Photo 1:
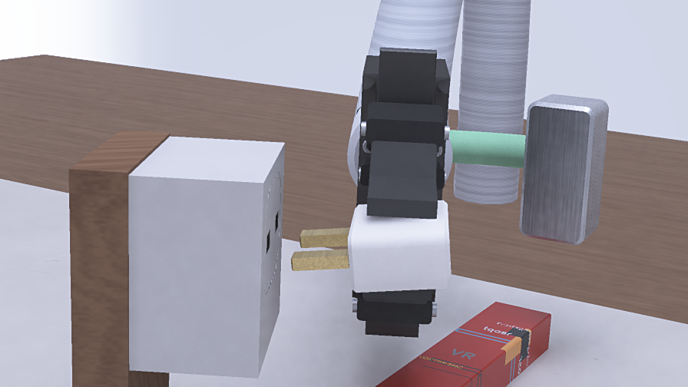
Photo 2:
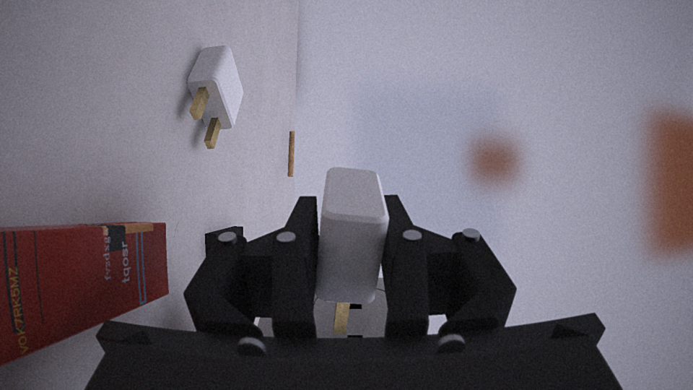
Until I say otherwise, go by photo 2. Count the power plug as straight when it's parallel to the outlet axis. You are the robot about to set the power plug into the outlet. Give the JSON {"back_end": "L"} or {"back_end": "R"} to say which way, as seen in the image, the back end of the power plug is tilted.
{"back_end": "R"}

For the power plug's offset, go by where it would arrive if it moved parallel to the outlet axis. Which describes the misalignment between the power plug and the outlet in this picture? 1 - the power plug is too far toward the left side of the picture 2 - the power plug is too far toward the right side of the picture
1
